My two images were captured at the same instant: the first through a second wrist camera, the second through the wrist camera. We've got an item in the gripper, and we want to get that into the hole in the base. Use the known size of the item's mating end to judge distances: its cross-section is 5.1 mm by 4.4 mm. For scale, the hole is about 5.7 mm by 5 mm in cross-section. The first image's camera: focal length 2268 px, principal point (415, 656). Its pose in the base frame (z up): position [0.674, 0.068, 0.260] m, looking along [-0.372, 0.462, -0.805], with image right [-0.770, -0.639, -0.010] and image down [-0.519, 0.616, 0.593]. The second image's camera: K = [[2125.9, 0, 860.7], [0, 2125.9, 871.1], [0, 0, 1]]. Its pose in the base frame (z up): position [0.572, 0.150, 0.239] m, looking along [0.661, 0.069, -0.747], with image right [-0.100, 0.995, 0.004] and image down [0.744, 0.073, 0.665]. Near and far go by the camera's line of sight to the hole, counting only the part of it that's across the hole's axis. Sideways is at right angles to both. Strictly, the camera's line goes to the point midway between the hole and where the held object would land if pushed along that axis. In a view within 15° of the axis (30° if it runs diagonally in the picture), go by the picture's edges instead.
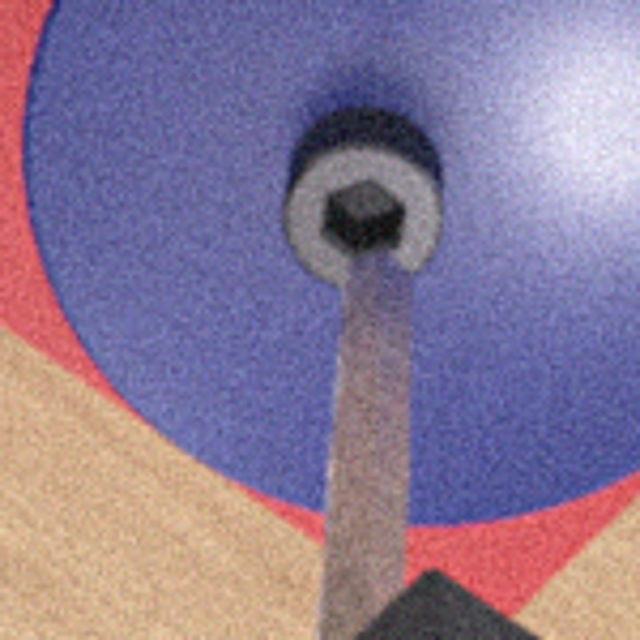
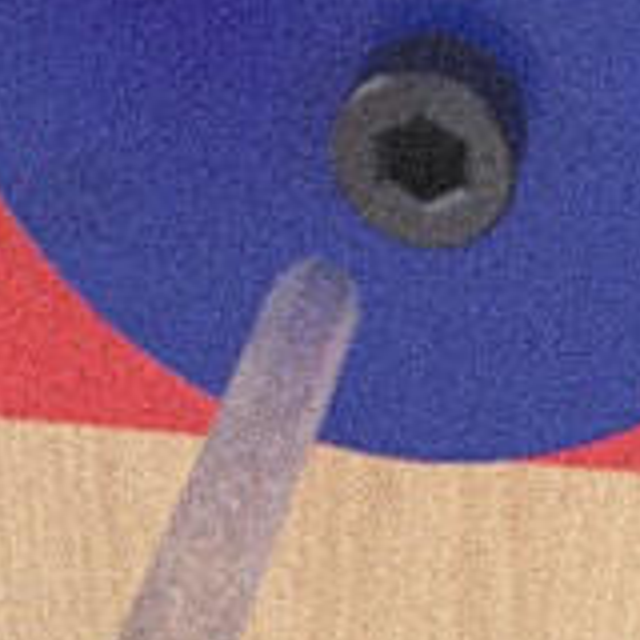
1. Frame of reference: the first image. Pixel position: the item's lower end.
(377, 284)
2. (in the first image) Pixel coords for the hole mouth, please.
(363, 221)
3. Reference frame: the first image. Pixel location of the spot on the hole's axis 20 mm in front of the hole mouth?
(354, 354)
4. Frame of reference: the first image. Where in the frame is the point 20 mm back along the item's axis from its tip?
(369, 439)
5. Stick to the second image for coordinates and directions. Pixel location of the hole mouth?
(423, 165)
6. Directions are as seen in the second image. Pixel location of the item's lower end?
(319, 294)
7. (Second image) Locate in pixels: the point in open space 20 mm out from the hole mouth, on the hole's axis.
(370, 310)
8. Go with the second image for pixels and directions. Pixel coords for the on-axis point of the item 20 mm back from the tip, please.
(247, 472)
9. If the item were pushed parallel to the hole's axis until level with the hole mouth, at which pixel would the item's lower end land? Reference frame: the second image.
(367, 176)
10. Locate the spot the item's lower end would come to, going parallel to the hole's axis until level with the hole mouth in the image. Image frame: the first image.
(383, 178)
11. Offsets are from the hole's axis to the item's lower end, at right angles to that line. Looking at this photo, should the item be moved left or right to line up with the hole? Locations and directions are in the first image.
It should be moved left.
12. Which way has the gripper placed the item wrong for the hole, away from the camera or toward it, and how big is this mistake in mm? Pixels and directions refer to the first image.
Toward the camera, 4 mm.
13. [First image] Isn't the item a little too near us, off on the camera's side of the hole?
Yes
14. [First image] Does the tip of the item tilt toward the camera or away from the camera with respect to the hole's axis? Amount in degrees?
0°
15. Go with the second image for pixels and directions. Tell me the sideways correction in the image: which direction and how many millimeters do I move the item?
Right, 3 mm
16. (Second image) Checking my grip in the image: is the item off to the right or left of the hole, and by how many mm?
Left, 3 mm
